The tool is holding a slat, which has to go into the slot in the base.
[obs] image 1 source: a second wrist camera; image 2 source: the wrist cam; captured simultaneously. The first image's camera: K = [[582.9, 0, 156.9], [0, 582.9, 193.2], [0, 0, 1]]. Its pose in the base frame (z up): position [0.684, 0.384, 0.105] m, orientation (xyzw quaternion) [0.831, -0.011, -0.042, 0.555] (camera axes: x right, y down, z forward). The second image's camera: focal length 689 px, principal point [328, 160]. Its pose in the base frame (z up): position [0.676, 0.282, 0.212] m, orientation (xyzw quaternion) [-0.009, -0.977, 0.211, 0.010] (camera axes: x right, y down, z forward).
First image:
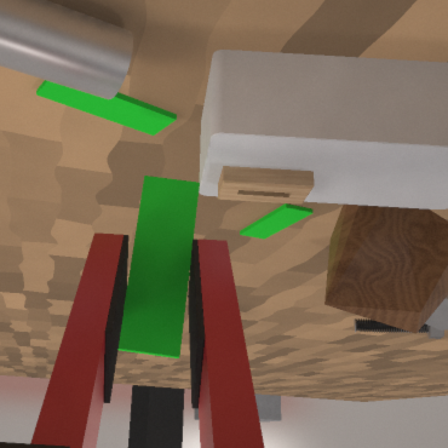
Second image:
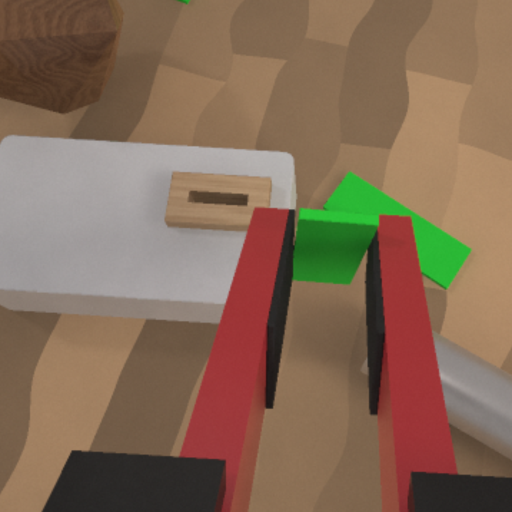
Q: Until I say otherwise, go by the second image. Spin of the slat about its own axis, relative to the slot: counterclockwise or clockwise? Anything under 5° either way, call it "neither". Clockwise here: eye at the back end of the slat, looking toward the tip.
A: neither
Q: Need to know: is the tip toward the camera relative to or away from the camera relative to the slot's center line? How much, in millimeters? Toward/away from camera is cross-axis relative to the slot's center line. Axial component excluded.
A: 30.2 mm toward
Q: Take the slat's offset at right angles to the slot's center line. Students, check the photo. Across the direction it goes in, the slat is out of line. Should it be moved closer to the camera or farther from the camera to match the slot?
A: Farther
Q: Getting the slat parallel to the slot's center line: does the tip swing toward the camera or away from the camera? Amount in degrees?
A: 1° toward
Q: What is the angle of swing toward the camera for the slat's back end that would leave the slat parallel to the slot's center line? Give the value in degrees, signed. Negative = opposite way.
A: -1
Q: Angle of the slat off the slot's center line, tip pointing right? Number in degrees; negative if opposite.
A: -4
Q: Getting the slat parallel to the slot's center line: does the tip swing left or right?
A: Right
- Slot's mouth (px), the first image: [264, 193]
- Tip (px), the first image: [172, 180]
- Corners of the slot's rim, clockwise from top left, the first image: [238, 190], [291, 193], [289, 197], [237, 194]
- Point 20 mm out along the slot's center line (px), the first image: [264, 254]
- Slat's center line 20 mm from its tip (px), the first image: [162, 249]
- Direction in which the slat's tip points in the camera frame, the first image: [0.13, -0.92, 0.38]
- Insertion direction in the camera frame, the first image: [0.06, -0.92, 0.38]
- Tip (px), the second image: [320, 278]
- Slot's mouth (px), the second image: [218, 198]
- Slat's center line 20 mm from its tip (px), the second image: [327, 256]
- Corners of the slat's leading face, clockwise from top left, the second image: [290, 271], [350, 276], [349, 285], [289, 280]
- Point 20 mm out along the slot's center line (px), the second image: [207, 169]
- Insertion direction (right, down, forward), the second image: [-0.01, 0.41, 0.91]
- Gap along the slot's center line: 7.1 mm
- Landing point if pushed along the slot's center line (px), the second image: [320, 285]
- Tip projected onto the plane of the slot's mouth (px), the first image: [173, 157]
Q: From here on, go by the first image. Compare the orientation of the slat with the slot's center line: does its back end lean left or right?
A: Left
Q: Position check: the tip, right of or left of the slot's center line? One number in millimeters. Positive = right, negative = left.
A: -27.0
